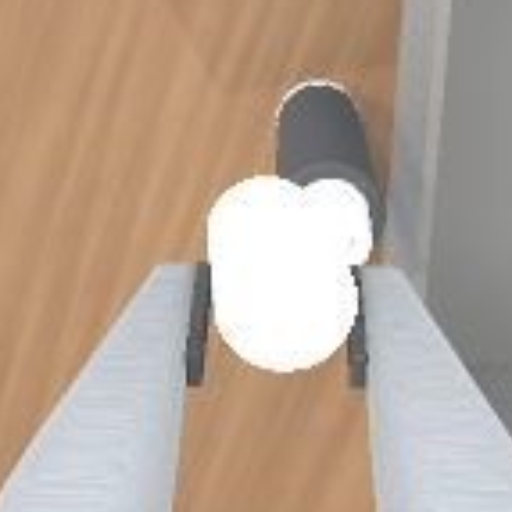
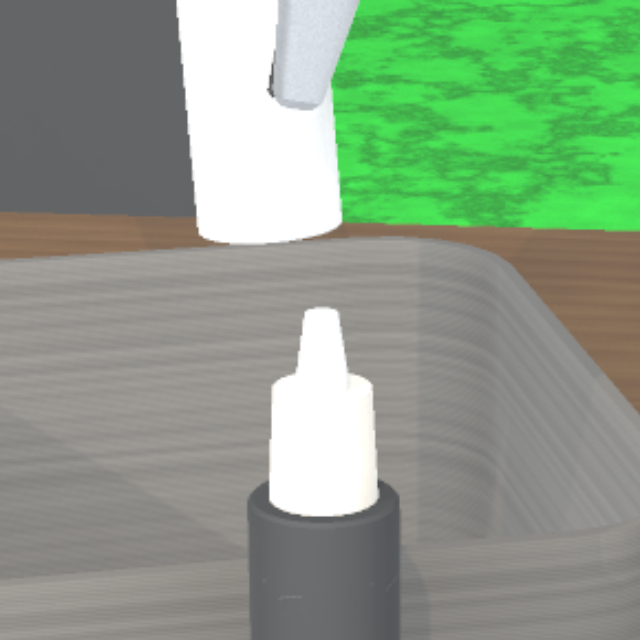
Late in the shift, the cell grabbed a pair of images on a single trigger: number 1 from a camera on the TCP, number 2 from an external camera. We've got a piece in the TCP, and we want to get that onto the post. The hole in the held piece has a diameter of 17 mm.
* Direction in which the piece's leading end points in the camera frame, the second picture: [0.07, 0.95, 0.31]
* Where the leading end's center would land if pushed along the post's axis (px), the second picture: (272,345)
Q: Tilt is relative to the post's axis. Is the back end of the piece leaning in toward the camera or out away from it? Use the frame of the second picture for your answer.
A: away
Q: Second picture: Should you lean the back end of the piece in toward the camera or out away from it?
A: toward
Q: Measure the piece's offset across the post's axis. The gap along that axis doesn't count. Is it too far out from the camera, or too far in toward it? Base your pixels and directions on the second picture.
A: Too far in toward the camera, 14 mm.
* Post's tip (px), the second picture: (321,312)
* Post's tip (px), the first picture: (335,260)
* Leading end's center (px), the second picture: (270,227)
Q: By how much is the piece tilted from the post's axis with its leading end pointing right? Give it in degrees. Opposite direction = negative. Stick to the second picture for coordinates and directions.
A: +4
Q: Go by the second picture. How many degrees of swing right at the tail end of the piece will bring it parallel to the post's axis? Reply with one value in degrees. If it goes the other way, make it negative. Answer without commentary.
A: +4
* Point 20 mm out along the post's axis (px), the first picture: (339,298)
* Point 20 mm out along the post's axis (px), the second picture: (319,173)
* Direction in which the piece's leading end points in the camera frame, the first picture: [-0.06, -0.25, 0.97]
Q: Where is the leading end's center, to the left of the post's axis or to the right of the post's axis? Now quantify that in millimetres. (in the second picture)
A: 7 mm left
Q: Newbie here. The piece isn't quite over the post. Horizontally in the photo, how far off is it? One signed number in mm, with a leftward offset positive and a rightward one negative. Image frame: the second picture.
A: +7 mm
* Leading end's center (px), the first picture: (265,234)
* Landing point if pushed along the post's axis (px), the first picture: (267,207)
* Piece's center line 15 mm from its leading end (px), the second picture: (260,115)
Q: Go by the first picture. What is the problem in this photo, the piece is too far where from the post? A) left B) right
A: A
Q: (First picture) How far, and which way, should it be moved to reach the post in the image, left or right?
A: 12 mm right
